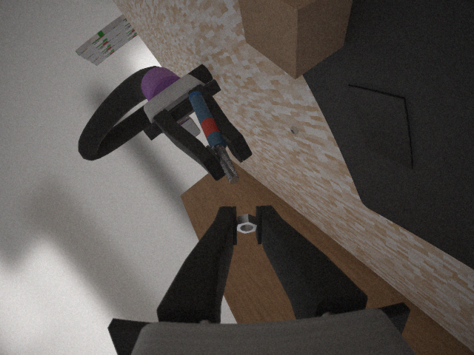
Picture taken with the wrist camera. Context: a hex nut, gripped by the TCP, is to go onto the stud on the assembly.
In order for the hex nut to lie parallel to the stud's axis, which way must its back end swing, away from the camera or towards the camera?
Away

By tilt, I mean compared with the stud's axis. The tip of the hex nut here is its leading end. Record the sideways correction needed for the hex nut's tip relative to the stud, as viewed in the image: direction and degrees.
Left, 17°

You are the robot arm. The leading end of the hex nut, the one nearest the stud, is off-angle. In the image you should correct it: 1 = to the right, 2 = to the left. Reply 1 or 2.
2

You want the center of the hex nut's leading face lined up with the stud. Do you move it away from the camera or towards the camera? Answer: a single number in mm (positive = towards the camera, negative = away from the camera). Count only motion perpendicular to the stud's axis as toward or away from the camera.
+11

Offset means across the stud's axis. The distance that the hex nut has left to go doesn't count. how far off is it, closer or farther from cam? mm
farther, 11 mm

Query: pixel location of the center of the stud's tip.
(234, 180)

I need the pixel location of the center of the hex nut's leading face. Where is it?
(246, 219)

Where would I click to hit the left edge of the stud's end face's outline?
(229, 183)

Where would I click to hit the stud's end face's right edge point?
(239, 178)

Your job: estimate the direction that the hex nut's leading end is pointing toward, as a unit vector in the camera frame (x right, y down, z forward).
[-0.03, -0.74, 0.68]

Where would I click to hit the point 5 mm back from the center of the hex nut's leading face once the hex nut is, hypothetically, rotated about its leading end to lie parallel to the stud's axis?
(249, 225)
